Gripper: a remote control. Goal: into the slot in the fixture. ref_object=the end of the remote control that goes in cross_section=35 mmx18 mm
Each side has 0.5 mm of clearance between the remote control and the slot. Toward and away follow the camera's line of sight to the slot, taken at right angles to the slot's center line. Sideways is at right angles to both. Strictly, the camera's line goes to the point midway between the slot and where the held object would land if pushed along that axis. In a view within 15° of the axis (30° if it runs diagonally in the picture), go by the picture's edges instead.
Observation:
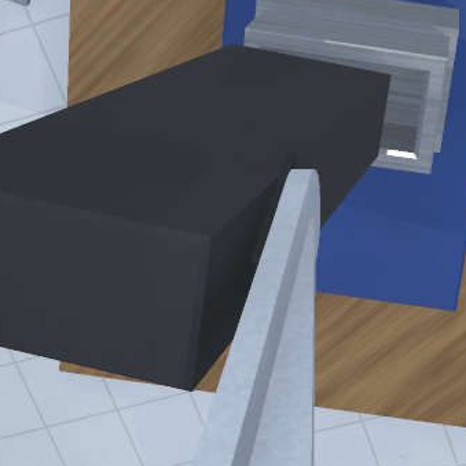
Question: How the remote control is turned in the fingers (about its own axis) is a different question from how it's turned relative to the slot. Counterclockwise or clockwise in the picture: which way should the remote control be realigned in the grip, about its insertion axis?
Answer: counterclockwise
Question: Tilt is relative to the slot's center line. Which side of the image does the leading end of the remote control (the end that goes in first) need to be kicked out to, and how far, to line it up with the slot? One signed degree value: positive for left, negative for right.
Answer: 8.4°
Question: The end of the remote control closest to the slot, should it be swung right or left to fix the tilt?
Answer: It should be swung left.
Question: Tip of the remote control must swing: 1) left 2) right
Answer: 1
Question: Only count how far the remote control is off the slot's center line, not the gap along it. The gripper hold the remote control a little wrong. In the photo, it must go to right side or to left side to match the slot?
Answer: Right side
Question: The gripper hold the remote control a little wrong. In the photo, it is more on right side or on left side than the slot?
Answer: Left side
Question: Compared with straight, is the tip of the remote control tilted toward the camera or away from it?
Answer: The tip is tilted 2.3° away from the camera.
